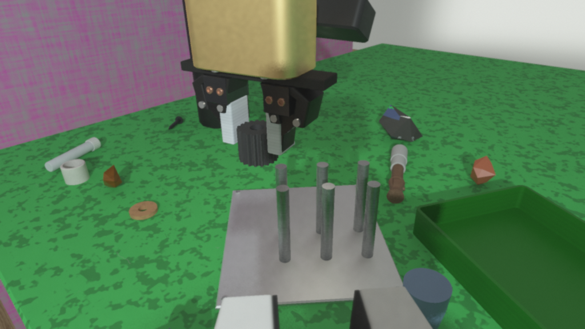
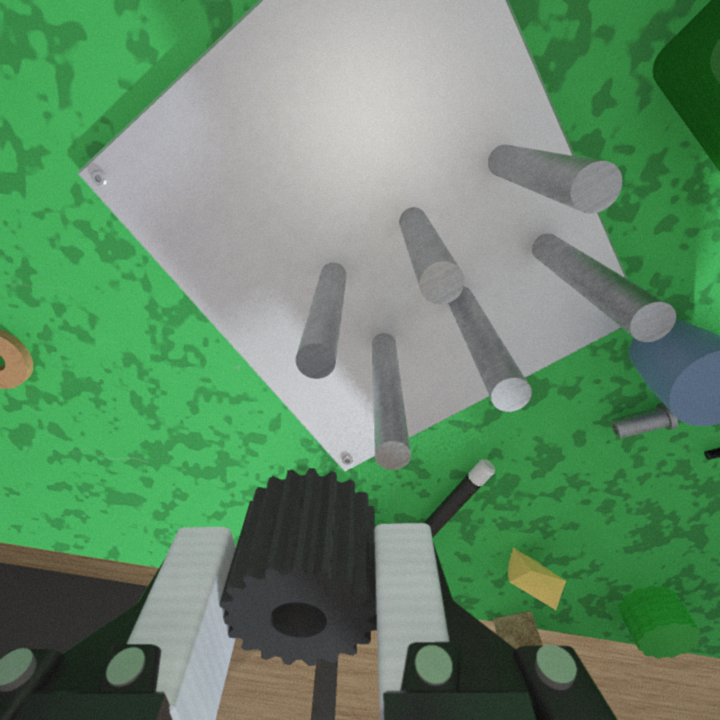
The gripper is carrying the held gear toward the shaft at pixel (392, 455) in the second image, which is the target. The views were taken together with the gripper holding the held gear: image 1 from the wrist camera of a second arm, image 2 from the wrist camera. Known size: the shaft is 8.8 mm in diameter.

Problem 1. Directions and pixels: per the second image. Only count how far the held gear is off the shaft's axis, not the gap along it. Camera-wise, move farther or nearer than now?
Nearer

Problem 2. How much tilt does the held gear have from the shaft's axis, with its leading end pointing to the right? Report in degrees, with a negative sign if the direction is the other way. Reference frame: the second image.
0

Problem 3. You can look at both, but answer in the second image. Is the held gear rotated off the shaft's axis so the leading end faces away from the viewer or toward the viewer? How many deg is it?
0 degrees
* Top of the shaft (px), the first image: (282, 188)
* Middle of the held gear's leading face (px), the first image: (258, 157)
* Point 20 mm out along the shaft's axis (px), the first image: (281, 161)
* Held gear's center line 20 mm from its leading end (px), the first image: (257, 130)
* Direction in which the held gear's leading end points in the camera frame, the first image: [0.01, 0.88, 0.47]
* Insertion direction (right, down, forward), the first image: [0.02, 0.88, 0.47]
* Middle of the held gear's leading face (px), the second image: (311, 516)
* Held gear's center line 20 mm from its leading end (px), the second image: (300, 608)
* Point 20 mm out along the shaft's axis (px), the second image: (397, 519)
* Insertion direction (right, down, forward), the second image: [0.03, -0.47, 0.88]
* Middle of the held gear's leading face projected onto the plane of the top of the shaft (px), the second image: (319, 457)
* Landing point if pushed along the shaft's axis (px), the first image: (260, 182)

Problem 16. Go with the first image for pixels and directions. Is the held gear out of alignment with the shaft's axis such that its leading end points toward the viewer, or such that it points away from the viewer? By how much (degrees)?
0 degrees
